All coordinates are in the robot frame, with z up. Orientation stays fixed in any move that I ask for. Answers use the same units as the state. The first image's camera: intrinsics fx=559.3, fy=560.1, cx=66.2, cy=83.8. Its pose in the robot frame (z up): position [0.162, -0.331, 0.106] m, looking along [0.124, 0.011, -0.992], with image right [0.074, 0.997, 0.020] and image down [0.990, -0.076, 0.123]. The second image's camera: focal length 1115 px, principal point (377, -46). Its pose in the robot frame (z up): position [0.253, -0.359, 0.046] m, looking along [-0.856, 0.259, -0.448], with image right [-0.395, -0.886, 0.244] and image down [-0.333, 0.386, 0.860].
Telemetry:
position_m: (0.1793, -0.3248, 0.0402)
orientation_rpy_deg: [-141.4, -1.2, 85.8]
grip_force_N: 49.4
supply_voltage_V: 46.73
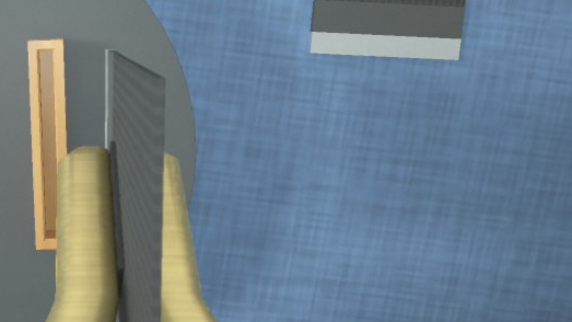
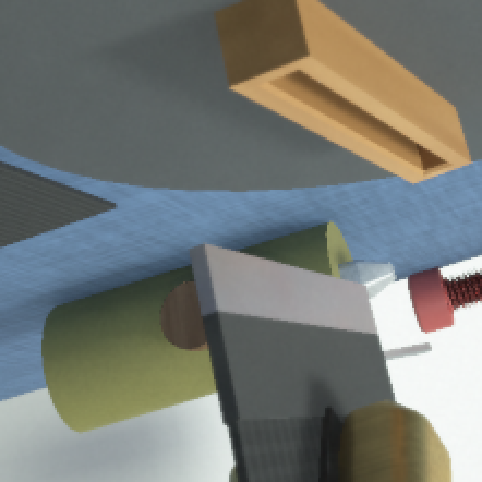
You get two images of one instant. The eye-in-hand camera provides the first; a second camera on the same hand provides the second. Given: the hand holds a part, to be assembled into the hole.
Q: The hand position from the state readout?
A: (0.1793, -0.3248, 0.0402)

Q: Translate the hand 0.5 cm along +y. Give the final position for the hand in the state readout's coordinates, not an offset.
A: (0.1793, -0.3198, 0.0402)

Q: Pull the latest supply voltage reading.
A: 46.73 V
